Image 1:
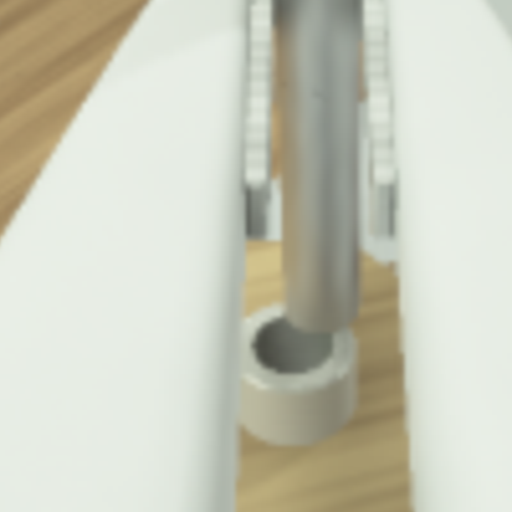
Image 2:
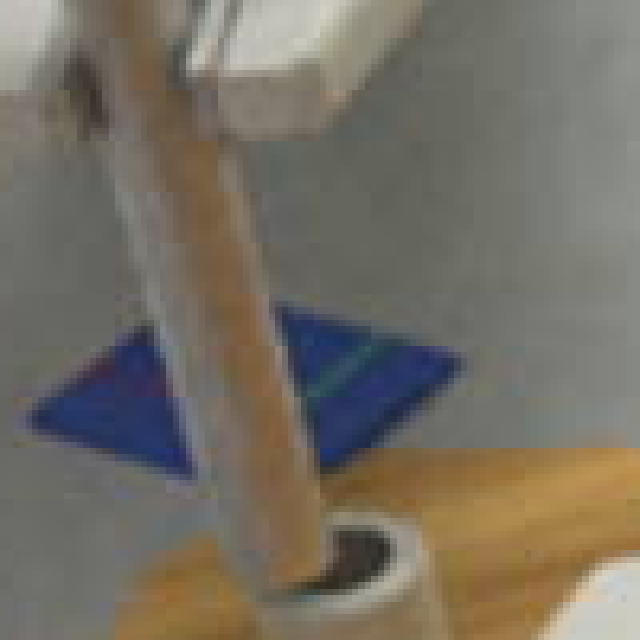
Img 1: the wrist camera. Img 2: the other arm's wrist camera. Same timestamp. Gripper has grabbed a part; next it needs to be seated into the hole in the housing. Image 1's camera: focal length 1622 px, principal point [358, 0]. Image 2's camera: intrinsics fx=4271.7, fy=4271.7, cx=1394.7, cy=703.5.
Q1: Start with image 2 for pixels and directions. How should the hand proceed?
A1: Shift the part 0.4 cm right and 0.2 cm to the far side. Then guide it straight in.

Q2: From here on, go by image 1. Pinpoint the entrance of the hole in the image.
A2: [293, 344]

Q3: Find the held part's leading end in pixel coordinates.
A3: [321, 306]

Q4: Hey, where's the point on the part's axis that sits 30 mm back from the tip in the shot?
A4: [318, 84]

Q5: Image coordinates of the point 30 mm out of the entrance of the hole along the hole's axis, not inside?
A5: [287, 124]

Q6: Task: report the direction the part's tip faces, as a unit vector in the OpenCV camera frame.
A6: [0.00, 0.83, 0.56]

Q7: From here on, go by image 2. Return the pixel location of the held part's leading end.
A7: [280, 558]

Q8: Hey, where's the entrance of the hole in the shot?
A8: [335, 561]

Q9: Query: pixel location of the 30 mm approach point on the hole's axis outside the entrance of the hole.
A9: [244, 223]

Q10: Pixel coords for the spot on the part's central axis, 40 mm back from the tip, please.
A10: [149, 91]

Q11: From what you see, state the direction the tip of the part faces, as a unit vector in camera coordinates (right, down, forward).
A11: [0.06, 0.78, 0.62]

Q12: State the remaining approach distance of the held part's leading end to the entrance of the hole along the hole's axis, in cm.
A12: 0.3 cm

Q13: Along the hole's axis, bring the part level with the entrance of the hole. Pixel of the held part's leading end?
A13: [288, 587]

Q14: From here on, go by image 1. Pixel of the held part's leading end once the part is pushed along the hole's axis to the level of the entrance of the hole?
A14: [322, 324]

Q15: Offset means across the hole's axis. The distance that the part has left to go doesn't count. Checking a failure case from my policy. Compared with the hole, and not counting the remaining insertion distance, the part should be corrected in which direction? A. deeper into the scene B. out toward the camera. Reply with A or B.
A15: B

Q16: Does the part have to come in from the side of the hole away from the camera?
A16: Yes
